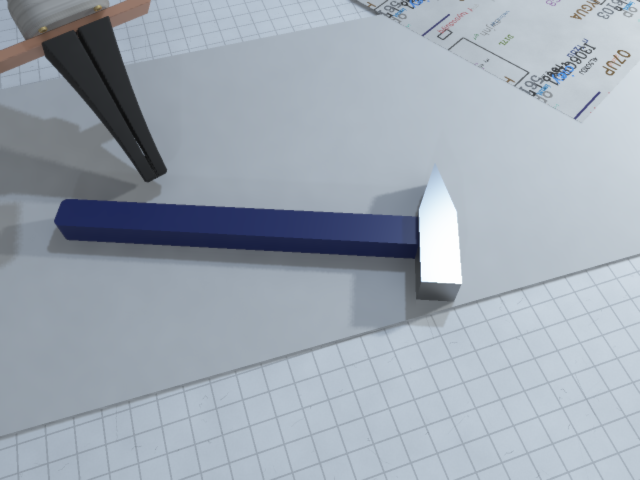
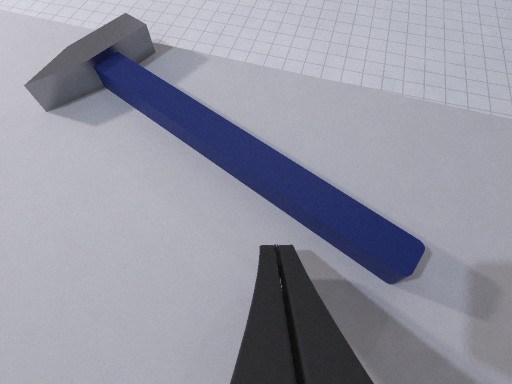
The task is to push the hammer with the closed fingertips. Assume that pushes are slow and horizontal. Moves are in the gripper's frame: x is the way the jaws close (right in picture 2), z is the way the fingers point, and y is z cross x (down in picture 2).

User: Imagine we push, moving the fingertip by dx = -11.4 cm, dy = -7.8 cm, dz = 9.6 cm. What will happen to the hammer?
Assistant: It slides along with almost no turn.

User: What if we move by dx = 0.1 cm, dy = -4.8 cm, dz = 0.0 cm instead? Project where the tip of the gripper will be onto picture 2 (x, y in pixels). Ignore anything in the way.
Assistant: (280, 150)

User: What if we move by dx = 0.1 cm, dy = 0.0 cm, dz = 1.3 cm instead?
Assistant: (276, 237)
